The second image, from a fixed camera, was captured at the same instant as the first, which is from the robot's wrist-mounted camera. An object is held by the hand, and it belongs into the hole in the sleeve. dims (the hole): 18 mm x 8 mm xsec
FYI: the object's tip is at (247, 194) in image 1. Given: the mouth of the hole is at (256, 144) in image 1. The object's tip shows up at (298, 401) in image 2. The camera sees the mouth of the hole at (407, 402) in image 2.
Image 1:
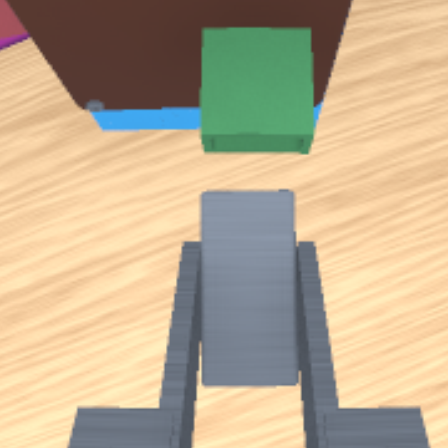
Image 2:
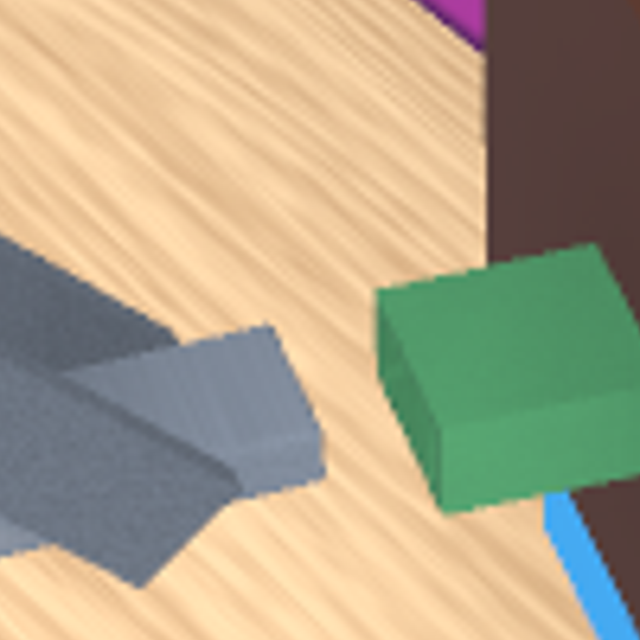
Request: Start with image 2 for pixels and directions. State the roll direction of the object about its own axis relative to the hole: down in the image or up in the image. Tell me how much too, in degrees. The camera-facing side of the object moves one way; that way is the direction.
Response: 0.0°
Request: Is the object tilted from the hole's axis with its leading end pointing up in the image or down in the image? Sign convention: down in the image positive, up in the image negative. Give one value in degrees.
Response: -1.4
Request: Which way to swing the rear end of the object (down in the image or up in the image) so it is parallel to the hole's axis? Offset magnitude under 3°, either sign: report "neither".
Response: neither
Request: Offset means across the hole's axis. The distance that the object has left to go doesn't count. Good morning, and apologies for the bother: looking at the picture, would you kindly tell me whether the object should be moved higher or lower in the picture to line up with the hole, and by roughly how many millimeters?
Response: Lower, by 2.4 mm
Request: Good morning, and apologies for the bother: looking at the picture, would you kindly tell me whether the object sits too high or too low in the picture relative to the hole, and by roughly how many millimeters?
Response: Too high, by 2.4 mm
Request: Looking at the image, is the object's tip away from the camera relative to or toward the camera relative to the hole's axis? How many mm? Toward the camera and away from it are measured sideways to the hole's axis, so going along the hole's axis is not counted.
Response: 0.4 mm away
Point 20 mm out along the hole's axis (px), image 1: (257, 243)
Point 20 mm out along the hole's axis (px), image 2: (214, 443)
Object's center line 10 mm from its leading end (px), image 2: (202, 423)
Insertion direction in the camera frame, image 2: [0.98, -0.19, 0.09]
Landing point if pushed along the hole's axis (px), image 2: (401, 379)
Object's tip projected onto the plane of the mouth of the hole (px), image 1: (247, 141)
